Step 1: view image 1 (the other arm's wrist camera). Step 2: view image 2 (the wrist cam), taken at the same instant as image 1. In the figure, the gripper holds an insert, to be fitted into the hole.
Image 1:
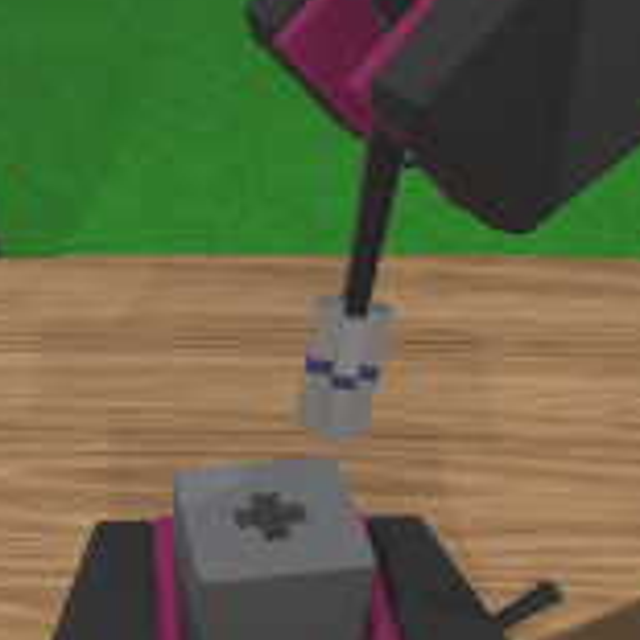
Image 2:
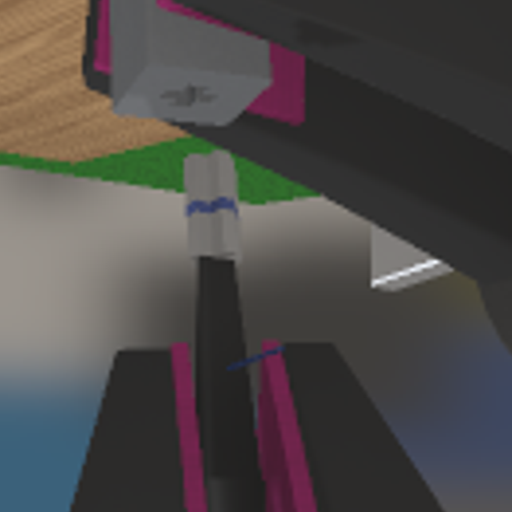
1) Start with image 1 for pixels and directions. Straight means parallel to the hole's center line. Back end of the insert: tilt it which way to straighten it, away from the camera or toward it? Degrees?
Toward the camera, 2°

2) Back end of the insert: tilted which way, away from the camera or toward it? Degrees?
Away from the camera, 2°

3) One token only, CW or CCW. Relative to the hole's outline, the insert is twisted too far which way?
CW

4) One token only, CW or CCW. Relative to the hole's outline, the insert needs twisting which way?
CCW

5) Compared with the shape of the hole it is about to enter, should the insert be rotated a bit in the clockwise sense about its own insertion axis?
No

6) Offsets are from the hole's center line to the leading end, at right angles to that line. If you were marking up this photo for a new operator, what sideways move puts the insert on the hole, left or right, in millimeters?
Left, 4.1 mm

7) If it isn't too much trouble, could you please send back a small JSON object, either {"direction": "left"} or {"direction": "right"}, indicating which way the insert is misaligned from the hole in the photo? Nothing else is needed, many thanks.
{"direction": "right"}

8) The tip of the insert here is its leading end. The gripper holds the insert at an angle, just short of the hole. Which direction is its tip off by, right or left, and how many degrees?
Left, 5 degrees

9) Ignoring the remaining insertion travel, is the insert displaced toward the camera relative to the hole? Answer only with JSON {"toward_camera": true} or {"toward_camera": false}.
{"toward_camera": false}

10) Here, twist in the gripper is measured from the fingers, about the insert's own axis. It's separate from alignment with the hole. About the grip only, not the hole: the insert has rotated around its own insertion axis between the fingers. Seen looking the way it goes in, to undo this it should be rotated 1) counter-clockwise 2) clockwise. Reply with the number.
1

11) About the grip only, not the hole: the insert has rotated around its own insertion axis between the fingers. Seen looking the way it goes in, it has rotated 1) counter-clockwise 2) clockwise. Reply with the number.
2

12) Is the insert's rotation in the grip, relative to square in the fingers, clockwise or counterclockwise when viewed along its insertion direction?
Clockwise
